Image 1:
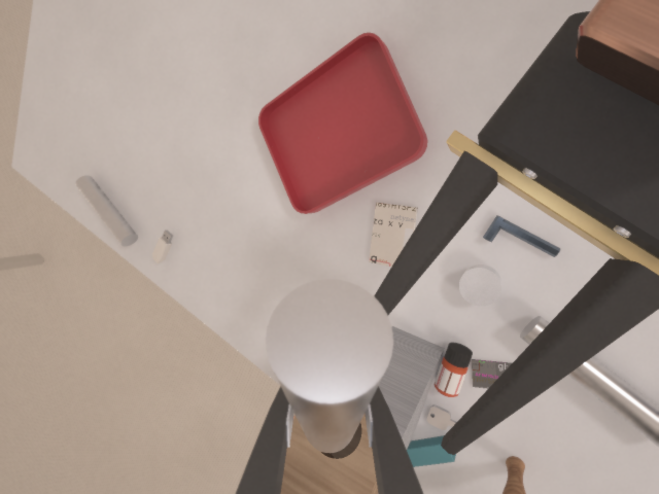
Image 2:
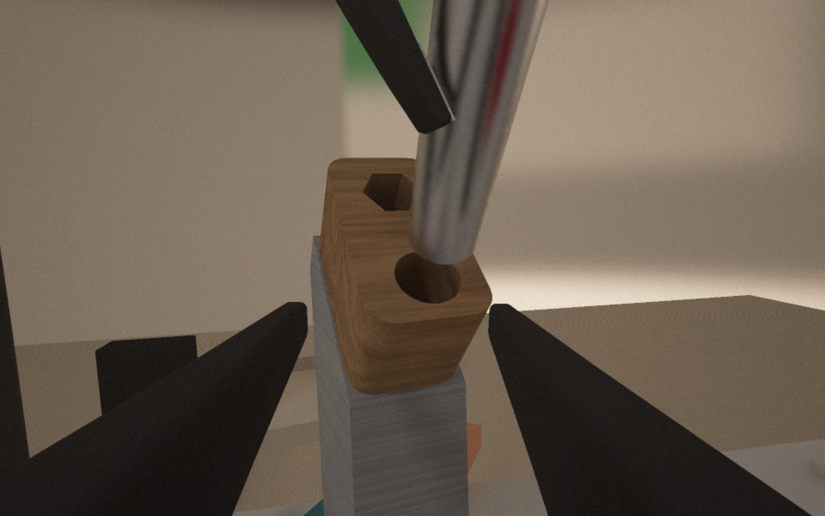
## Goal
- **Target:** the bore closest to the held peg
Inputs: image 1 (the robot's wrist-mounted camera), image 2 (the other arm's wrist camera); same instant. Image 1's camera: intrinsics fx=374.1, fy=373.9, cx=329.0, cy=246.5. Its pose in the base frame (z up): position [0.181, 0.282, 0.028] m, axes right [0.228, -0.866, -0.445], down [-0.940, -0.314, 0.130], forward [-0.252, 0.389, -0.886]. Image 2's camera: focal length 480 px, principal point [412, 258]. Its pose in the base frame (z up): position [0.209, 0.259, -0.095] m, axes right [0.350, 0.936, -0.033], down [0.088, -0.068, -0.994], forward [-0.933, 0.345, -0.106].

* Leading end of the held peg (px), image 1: [329, 423]
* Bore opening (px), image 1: [336, 430]
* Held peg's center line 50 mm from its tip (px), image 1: [329, 402]
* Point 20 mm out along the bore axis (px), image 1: [329, 423]
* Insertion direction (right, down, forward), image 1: [0.18, 0.54, 0.82]
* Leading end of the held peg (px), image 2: [442, 236]
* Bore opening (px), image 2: [427, 276]
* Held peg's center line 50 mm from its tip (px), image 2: [469, 101]
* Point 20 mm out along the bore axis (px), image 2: [442, 235]
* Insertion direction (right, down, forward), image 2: [-0.21, 0.67, 0.71]
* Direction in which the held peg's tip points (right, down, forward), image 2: [-0.08, 0.60, 0.80]
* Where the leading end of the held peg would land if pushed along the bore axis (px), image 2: [428, 276]
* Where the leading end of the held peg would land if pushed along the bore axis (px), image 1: [336, 429]
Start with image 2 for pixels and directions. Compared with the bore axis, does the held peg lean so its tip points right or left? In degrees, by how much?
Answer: Right, 5.5 deg
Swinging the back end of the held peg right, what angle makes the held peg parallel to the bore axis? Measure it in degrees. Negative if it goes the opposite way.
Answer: +5.5
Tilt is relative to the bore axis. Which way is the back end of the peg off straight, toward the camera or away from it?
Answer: Toward the camera, by 8.5°.
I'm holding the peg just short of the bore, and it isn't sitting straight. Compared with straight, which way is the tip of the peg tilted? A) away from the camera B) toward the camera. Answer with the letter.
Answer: A
